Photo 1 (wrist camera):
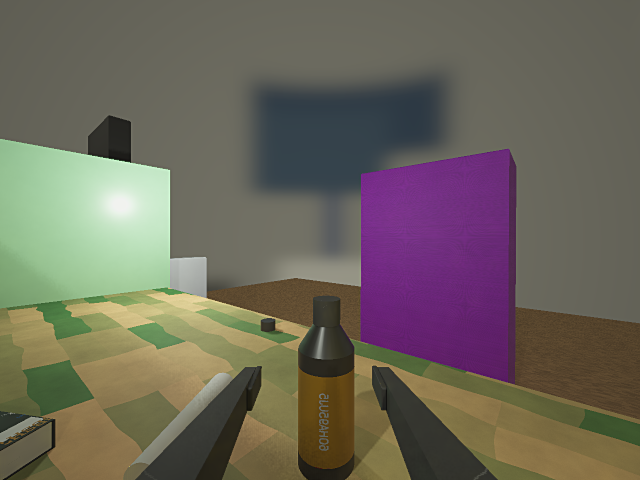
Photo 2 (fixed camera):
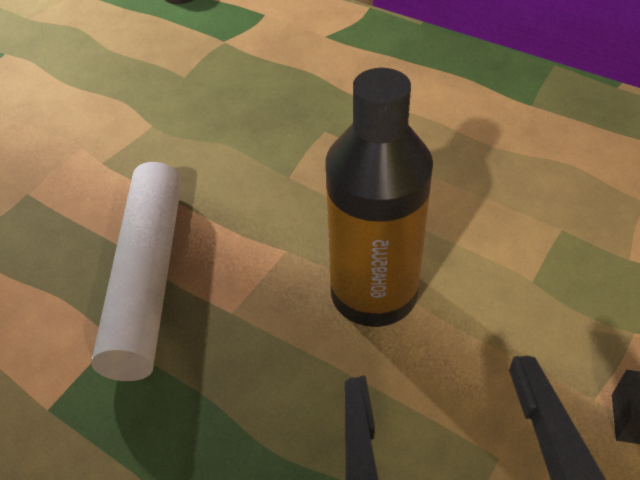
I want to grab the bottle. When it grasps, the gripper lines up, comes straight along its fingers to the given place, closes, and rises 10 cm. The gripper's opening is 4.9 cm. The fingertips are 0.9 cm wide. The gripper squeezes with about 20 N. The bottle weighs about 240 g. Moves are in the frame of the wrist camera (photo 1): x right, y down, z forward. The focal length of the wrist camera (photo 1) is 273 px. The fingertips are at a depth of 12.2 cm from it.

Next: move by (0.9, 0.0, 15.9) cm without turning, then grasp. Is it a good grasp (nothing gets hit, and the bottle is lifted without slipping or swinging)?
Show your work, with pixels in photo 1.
Open fingertips: (303, 298) and (351, 298)
Their height above the table: 16.5 cm
Way in: clear.
The fingers overlap it by 1.6 cm from their tips.
Width at the pads: 2.7 cm
Once gripped, the pads press on it head-on.
Weight: about 240 g
Center of mass: (326, 392)
The pads can hold that.
Answer: Yes
